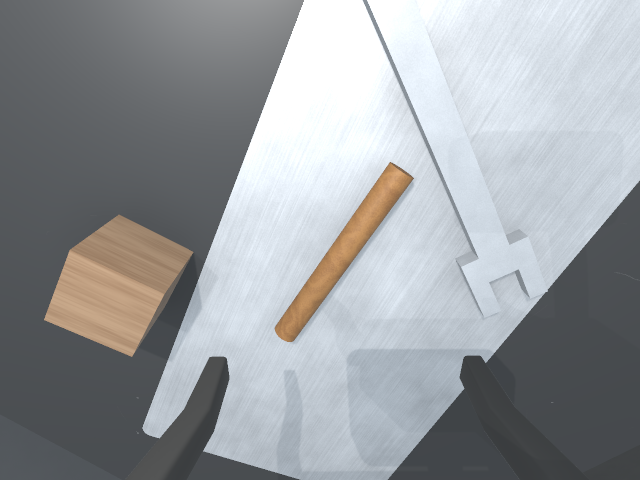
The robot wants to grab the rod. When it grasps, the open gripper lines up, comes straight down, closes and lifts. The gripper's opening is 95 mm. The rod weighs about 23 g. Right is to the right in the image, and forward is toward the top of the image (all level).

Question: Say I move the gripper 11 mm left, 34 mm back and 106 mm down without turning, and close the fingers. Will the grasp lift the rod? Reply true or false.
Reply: false
